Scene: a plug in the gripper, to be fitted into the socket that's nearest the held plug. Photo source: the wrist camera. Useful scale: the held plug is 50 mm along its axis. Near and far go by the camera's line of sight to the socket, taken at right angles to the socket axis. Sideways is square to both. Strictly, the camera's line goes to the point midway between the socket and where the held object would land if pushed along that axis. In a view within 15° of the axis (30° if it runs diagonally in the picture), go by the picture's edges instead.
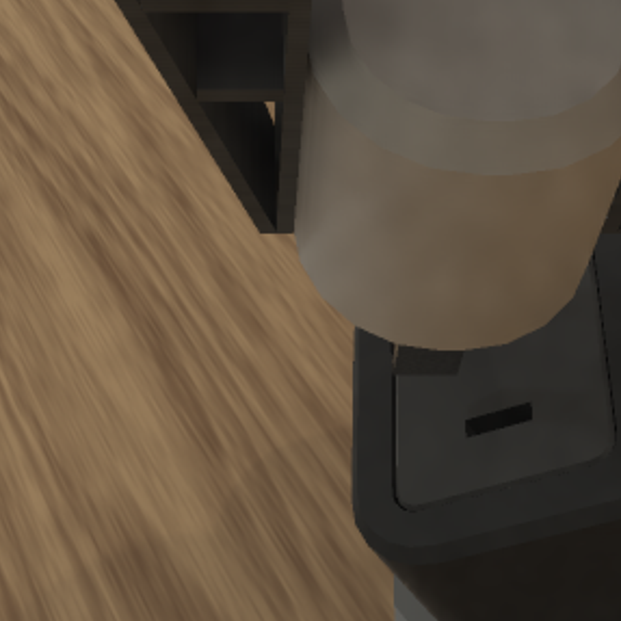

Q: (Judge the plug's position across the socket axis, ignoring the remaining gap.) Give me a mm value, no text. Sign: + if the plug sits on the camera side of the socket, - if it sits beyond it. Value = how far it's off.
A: -5.2
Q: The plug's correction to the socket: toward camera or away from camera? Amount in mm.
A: Toward camera, 5.2 mm.
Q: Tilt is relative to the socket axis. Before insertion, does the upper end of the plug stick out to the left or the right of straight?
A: right
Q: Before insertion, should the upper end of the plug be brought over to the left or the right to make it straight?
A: left
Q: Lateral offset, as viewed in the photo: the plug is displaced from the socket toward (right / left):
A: Left
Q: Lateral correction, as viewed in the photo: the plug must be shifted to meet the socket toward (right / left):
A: Right
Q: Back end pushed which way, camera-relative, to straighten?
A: Away from the camera.
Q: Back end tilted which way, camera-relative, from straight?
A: Toward the camera.
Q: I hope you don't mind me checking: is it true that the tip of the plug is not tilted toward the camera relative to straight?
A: Yes
